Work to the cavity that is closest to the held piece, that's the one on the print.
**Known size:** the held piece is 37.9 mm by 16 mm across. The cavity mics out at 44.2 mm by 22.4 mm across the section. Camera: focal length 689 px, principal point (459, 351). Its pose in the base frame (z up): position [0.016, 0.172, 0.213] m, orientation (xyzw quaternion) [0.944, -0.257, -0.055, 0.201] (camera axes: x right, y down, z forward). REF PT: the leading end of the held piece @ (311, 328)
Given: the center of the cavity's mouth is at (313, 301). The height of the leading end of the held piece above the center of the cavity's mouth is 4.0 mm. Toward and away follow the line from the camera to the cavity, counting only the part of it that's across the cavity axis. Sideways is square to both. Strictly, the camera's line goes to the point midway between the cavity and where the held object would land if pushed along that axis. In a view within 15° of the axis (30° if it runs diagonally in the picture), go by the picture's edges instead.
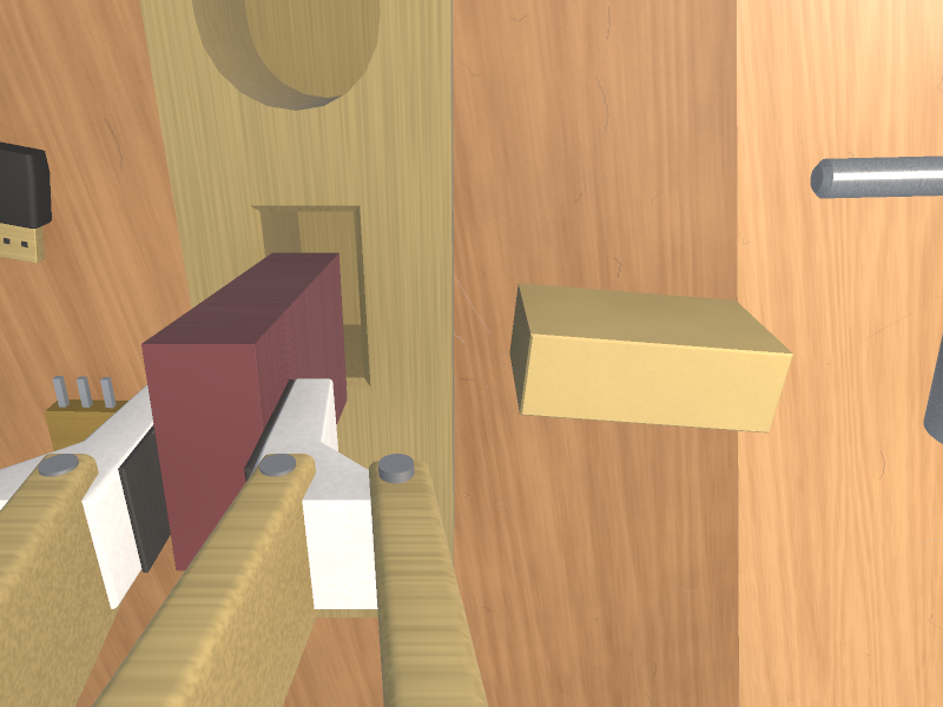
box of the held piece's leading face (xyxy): [272, 252, 347, 399]
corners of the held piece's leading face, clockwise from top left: (272, 252), (339, 252), (347, 399), (284, 399)
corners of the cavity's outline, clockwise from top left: (257, 213), (352, 213), (363, 380), (278, 380)
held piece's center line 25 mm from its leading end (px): (286, 362)
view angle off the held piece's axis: 20.6 degrees
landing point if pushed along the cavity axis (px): (314, 322)
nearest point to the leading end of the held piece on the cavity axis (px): (310, 306)

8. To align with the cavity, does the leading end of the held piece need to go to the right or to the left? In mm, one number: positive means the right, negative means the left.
-2.7

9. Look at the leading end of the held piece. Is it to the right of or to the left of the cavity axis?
right

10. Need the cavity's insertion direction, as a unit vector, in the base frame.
[0.00, 0.00, -1.00]

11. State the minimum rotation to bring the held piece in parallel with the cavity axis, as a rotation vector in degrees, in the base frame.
[5, -3, 0]

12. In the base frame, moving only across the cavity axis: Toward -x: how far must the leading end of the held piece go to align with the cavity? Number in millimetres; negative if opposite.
-3.2

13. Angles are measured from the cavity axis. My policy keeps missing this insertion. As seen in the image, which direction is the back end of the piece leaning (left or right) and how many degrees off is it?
Left, 3.0 degrees

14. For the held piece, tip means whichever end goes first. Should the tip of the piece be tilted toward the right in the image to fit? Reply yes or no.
no

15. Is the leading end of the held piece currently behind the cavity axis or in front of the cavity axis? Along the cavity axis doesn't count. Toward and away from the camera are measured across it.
behind

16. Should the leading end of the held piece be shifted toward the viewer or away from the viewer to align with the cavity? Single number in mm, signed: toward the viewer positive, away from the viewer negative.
5.1

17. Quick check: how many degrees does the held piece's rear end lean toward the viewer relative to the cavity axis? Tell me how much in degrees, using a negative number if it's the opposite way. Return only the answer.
4.7

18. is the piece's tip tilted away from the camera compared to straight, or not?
yes
